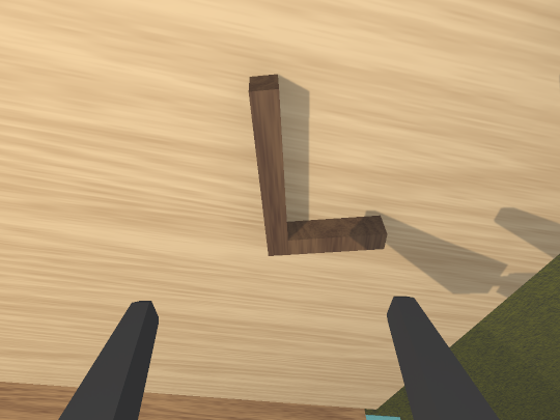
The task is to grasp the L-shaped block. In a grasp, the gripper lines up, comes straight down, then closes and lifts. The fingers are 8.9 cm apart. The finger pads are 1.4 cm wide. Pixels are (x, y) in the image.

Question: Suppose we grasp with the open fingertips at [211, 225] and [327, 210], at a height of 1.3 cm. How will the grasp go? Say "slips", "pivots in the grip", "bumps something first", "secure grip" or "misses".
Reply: secure grip
